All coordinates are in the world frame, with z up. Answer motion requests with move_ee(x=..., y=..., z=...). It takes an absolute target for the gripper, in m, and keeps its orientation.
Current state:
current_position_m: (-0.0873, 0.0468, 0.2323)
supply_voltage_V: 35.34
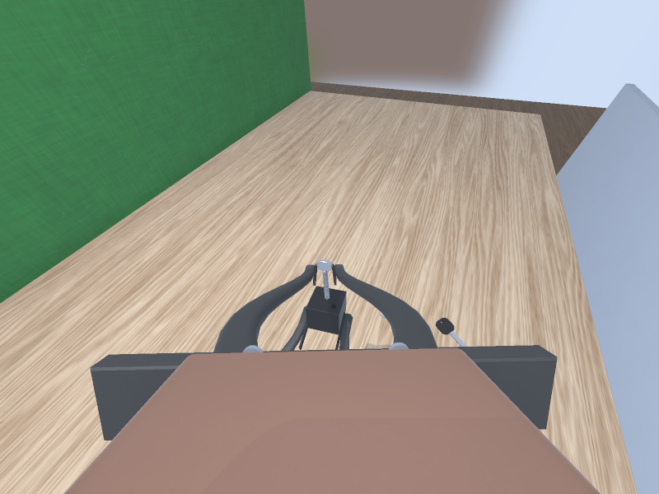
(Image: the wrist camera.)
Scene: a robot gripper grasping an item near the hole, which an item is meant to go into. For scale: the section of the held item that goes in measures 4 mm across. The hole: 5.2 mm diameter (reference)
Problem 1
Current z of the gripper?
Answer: 0.2323 m

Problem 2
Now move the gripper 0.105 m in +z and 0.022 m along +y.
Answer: move_ee(x=-0.0873, y=0.0688, z=0.3373)
